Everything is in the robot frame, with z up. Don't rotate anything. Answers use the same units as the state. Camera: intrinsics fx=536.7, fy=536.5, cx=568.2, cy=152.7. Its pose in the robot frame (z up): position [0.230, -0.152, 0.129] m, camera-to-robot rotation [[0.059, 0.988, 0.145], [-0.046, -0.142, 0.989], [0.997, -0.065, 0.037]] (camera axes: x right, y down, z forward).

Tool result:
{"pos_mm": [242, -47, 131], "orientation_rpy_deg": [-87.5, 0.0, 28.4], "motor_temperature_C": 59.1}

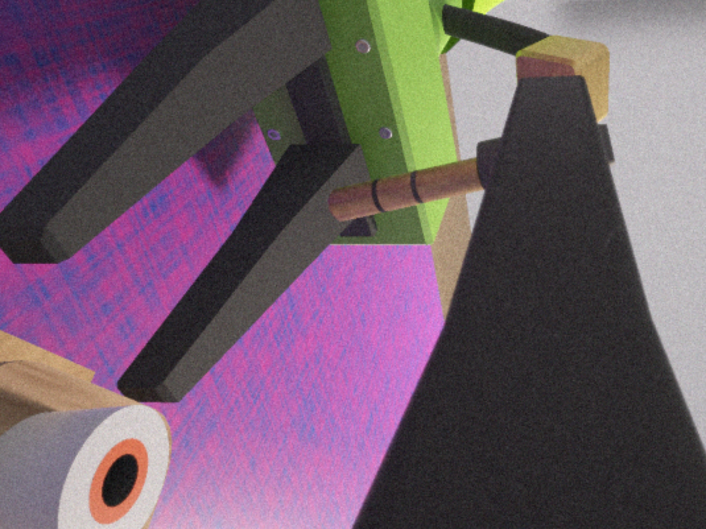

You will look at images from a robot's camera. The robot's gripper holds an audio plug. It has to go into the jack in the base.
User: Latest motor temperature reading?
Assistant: 59.1 C
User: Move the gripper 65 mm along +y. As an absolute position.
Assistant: [242, 18, 131]
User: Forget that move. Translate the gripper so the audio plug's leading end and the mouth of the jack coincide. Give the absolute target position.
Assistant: [277, -72, 104]
